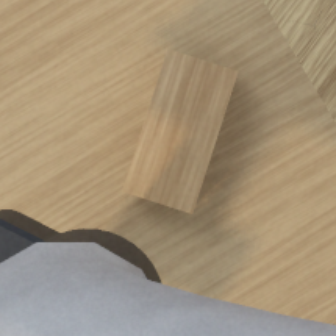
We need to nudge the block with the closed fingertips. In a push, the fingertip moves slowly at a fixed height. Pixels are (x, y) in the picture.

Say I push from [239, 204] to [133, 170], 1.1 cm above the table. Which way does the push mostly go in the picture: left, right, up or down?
left

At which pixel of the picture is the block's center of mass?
[180, 130]

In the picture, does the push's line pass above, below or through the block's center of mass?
Below it

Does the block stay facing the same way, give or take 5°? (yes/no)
no
